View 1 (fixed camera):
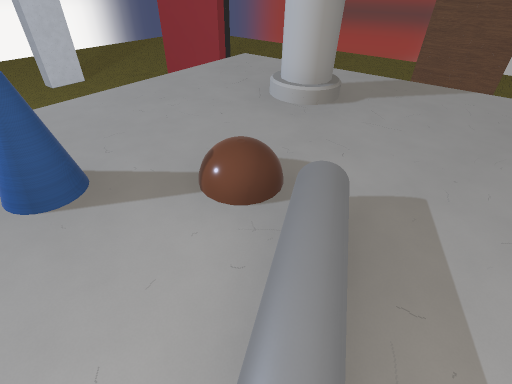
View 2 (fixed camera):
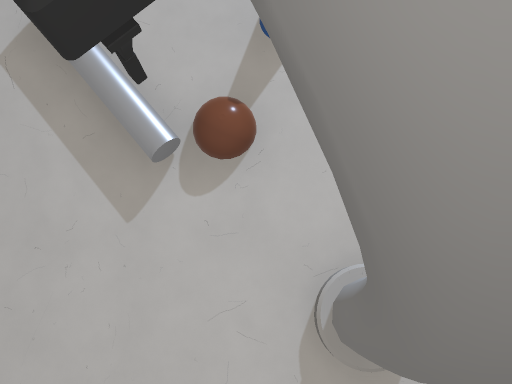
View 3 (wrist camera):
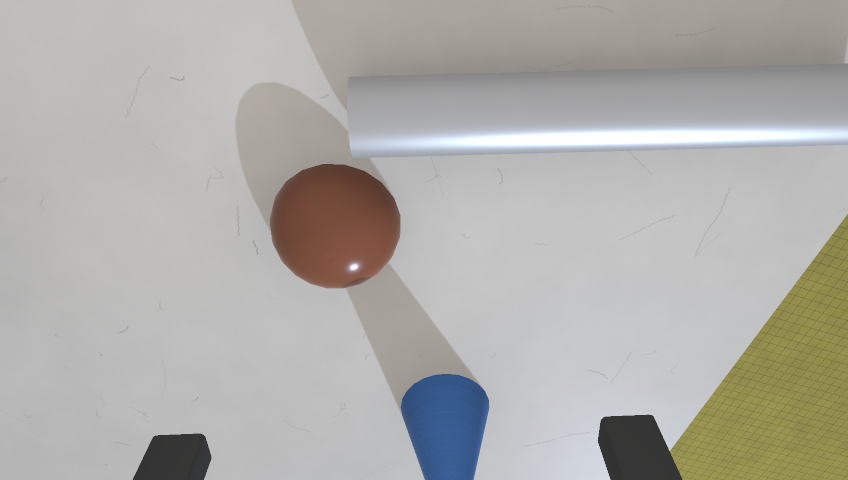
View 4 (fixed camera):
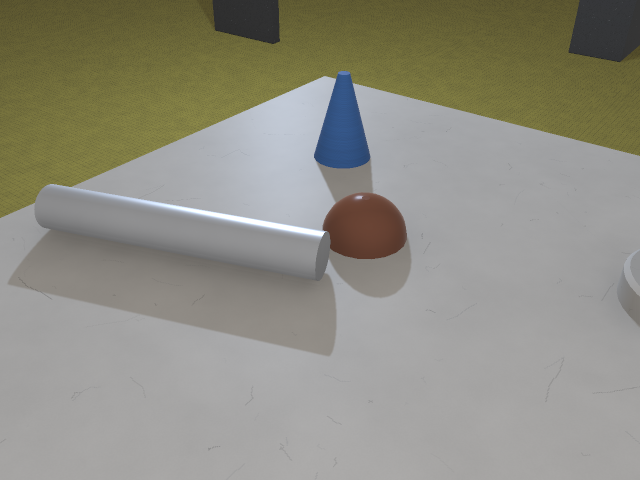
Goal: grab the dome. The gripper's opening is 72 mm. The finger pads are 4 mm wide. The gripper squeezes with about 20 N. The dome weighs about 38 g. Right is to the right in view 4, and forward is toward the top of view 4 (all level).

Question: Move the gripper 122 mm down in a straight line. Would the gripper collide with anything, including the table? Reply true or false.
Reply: false
